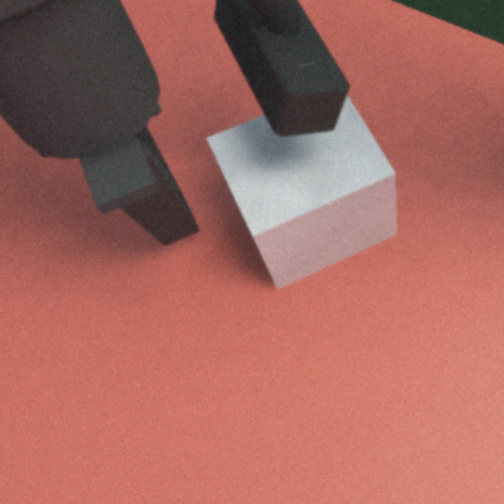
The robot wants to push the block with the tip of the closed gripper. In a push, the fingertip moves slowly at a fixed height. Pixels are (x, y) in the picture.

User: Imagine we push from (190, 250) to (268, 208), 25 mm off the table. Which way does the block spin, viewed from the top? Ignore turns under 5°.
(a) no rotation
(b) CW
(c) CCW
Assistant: a
